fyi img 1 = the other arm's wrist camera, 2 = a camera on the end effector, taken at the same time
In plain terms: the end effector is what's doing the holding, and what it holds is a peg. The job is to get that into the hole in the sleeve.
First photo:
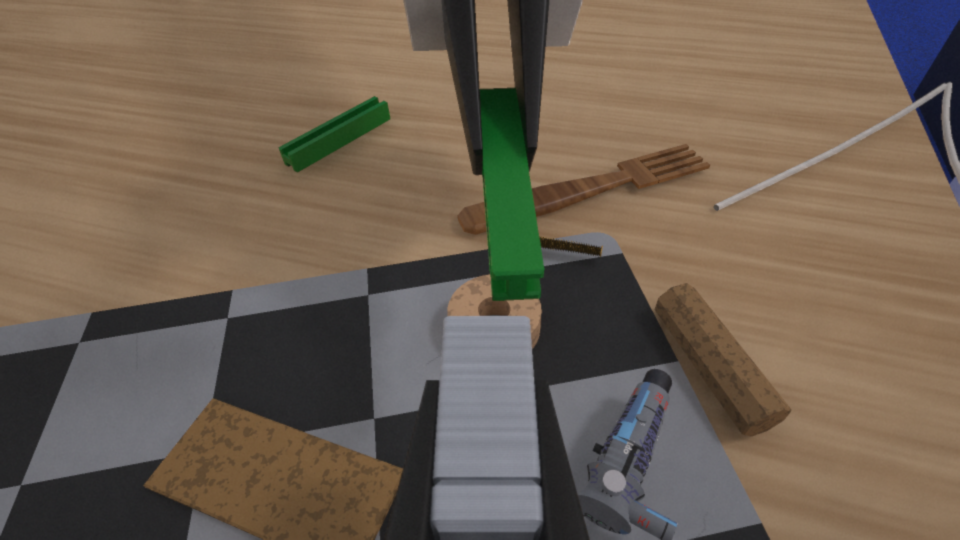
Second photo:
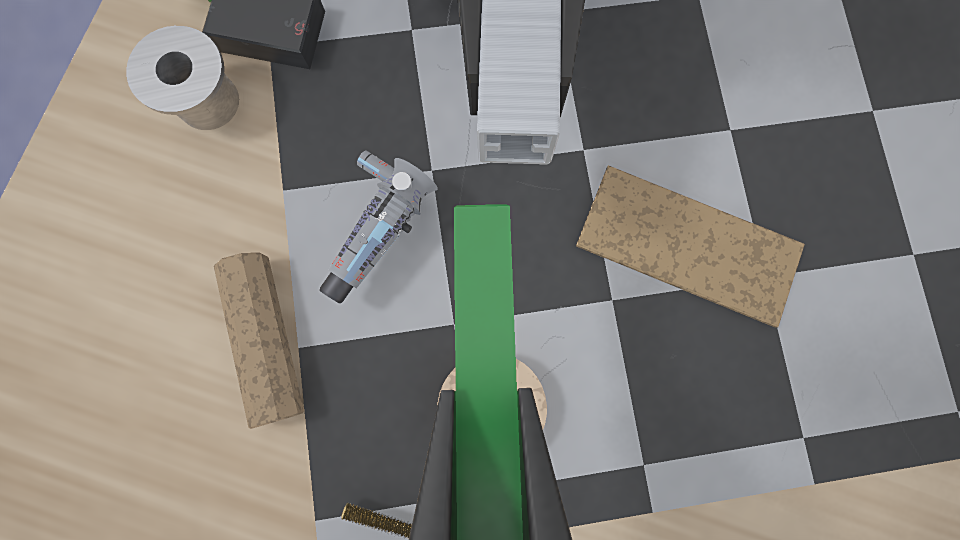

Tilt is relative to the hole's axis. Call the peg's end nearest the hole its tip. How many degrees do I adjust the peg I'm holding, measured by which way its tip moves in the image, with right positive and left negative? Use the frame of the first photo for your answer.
-3°
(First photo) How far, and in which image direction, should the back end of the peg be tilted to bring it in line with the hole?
3° to the right
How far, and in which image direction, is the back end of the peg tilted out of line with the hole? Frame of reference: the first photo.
3° to the left
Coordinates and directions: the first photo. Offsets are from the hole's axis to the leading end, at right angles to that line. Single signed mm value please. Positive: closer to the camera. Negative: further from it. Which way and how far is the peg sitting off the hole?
-1.0
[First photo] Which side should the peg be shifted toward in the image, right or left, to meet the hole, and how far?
Left, 6.3 mm
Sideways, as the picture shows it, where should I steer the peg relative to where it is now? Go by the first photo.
Further left
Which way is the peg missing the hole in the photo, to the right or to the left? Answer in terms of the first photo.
It's missing it to the right.
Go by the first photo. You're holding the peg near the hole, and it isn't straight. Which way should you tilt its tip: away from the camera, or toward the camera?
toward
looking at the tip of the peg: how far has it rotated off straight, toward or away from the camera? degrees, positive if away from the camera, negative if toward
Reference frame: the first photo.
+5°
